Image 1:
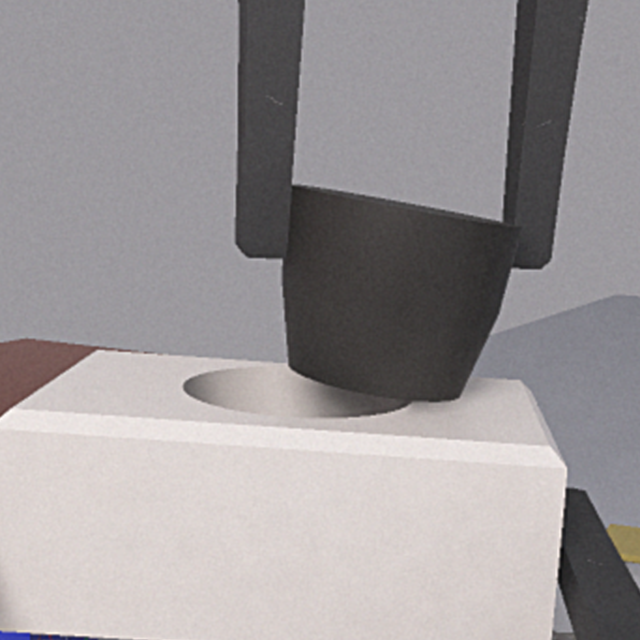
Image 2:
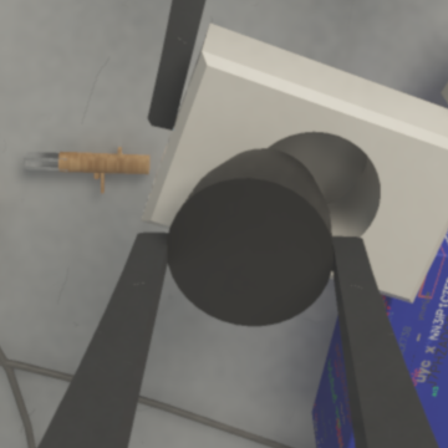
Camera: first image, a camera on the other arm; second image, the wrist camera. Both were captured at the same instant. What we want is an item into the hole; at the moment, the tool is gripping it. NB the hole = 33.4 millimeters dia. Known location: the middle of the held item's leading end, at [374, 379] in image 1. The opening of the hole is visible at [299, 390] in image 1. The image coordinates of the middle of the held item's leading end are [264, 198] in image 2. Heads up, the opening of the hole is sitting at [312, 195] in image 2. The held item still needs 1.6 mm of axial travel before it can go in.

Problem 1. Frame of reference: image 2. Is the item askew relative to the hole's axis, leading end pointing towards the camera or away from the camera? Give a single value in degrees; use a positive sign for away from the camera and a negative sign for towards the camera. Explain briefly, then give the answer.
Leading end at [264, 198]
20 mm back along its center line: [253, 240]
If it were straight, that would be at [264, 240]
The difference has a component of 1.1 px towards the camera
At about 4.14 px/mm, that's 1.1 / 4.14 = 0.3 mm
Its tail end leans asin(0.3 / 20) = 1° that way, so its leading end points away from the camera
So: 1

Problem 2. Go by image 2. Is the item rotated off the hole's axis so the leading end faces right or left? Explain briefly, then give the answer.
Leading end at [264, 198]
20 mm back along its center line: [253, 240]
If it were straight, that would be at [264, 240]
The difference has a component of 10.5 px left
At about 4.7 px/mm, that's 10.5 / 4.7 = 2.2 mm
Its tail end leans asin(2.2 / 20) = 6° that way, so its leading end points right
So: right

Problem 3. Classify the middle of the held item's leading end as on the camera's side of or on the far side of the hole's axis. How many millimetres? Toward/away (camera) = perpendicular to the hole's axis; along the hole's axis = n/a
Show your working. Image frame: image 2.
Image 2: leading end at [264, 198], hole at [312, 195]
Image 1: leading end at [374, 379], hole at [299, 390]
Let g be the gap along the axis, d the offset away from image 2's camera, and s the offset to the right in image 2
s ≈ -11.4 mm
In image 2 it looks -0.7 mm out along the axis: 0.44 g + 0.89 d + 0.06 s = -0.7
In image 1 it looks 2.2 mm out along the axis: 0.98 g + 0.21 d - 0.07 s = 2.2
Solving: g = 1.6 mm, d = -0.8 mm
So: 0.8 mm to the camera's side
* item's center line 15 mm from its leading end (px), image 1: [393, 280]
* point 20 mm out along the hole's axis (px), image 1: [308, 253]
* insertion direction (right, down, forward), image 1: [-0.08, 0.99, 0.12]
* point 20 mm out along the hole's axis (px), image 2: [317, 236]
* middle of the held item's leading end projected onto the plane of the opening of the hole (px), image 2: [264, 195]
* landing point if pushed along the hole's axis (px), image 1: [374, 389]

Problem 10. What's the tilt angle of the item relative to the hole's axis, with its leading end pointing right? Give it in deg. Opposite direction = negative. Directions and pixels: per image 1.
-6
